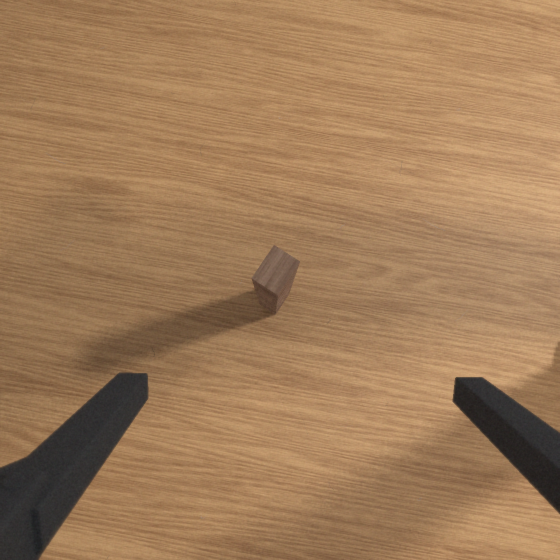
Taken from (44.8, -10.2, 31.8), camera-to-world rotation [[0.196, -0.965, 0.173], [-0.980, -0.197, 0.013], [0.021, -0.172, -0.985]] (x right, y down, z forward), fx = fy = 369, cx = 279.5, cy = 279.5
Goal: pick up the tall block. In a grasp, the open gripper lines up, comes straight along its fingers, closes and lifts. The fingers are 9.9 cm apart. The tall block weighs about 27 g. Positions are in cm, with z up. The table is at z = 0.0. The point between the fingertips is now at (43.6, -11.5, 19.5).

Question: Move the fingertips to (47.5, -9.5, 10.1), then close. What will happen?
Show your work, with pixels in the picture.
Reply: Open fingertips: (184, 294) and (351, 297)
Their height above the table: 10.1 cm
Way in: clear.
The fingers overlap it by 2.0 cm from their tips.
They only catch its edge, so the first finger pushes it aside.
Answer: A finger catches its edge, and pushes it aside.
